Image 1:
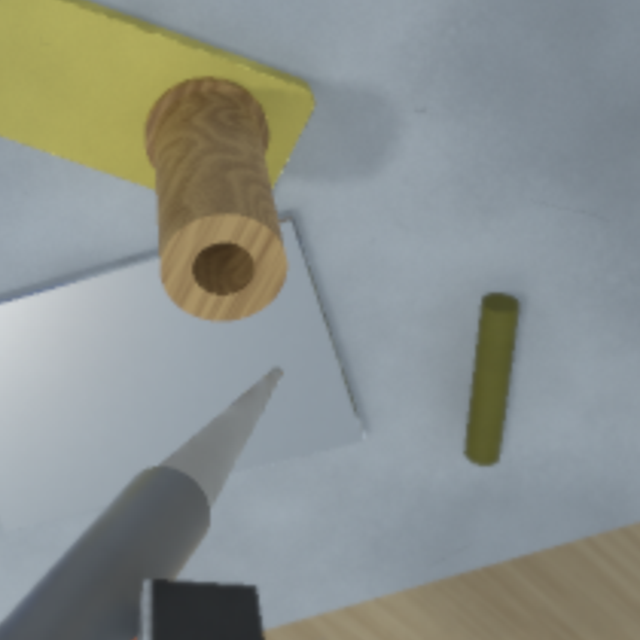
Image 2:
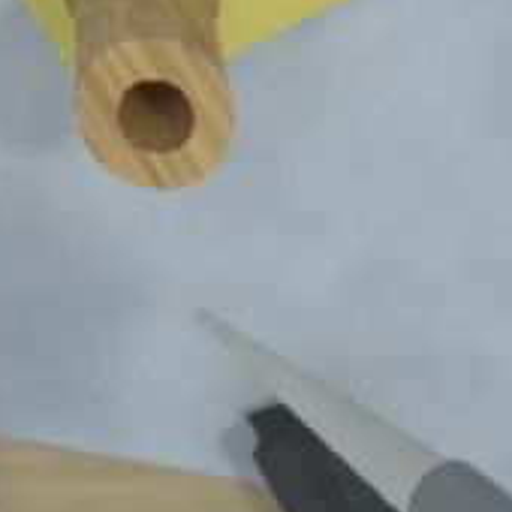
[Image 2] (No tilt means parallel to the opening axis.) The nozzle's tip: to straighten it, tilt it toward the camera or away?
Toward, by 3.0°.
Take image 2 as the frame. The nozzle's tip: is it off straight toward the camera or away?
Away, by 3.0°.
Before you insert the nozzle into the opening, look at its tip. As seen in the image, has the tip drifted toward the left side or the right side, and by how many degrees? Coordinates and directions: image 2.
The left side, 26.9 degrees
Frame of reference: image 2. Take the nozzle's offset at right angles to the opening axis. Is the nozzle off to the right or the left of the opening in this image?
The right
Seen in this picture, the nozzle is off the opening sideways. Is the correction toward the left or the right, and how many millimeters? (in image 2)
Toward the left, 2.6 mm
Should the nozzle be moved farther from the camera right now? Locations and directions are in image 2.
No
